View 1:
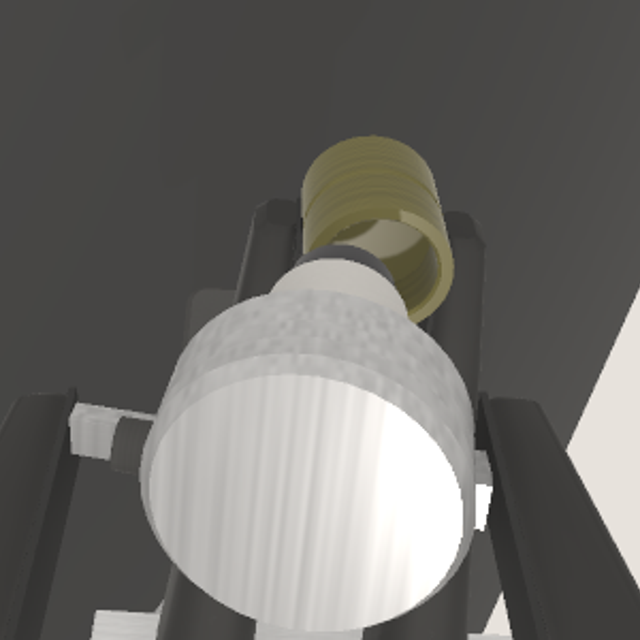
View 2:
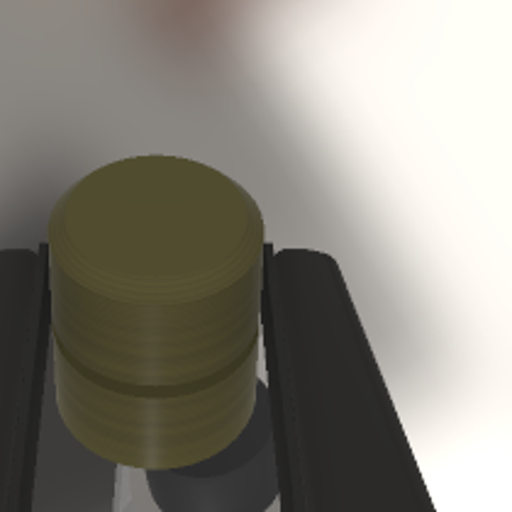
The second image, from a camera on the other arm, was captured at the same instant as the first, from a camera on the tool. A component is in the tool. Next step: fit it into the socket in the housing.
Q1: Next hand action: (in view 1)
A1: Tilt the component's tail end 7° to the right and 6° further from the camera, pivoting on its leading end. Shift the component 5.5 mm to the right. Then guide it straight in.
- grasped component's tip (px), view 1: [341, 290]
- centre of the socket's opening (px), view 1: [378, 272]
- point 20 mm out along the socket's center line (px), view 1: [390, 359]
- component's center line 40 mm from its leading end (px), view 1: [309, 470]
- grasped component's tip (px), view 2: [205, 416]
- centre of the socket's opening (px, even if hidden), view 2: [156, 385]
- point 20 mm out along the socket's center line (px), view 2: [156, 509]
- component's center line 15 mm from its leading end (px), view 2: [221, 498]
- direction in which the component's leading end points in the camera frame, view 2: [-0.14, -0.83, -0.54]
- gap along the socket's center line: 3.2 mm
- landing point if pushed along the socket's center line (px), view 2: [206, 395]
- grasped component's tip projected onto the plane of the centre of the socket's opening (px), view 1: [340, 277]

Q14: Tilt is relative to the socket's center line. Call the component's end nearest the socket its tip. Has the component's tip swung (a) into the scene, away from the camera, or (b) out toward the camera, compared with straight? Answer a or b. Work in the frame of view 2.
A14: b
